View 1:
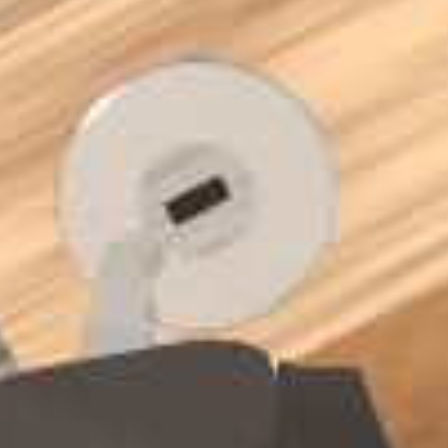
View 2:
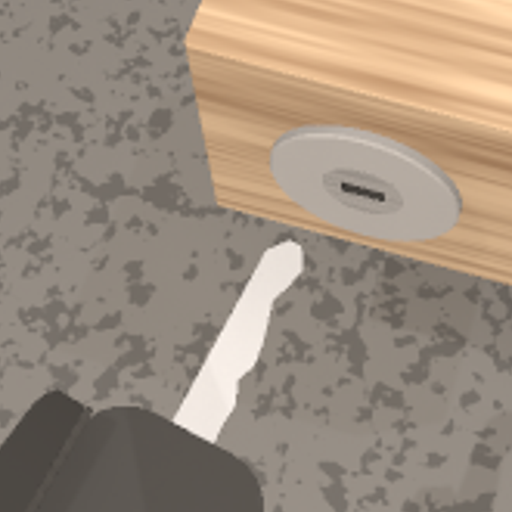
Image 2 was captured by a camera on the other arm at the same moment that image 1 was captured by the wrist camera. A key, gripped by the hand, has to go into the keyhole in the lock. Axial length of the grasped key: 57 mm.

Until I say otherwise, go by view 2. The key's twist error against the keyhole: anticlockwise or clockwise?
The twist error is clockwise.
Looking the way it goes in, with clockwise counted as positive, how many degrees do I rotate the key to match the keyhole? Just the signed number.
-15.7
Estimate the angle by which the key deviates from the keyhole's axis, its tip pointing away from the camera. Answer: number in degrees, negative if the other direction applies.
0.9
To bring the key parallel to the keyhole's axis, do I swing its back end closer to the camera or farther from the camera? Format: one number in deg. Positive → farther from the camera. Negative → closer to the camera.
0.9
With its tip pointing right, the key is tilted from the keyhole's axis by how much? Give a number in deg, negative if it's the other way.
7.6
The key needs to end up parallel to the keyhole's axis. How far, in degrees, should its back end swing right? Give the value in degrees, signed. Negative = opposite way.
7.6
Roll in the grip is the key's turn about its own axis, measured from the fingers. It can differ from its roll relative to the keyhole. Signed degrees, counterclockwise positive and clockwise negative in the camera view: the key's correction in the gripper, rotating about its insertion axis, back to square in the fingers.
-11.1°
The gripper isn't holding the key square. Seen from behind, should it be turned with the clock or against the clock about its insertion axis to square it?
It should be turned with the clock.
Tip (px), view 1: [138, 244]
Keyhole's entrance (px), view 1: [197, 200]
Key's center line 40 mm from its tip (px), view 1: [103, 426]
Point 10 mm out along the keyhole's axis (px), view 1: [207, 230]
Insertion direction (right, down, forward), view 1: [-0.13, -0.42, 0.90]
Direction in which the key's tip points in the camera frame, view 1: [0.00, -0.44, 0.90]
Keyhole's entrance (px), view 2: [362, 192]
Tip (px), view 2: [293, 246]
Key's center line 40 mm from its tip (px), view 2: [155, 502]
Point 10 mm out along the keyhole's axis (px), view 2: [342, 252]
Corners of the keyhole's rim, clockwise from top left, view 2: [341, 181], [384, 193], [384, 202], [341, 190]
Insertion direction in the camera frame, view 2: [0.28, -0.86, 0.43]
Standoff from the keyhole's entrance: 12.4 mm
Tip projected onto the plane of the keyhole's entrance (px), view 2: [320, 171]
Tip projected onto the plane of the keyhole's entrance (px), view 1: [130, 206]
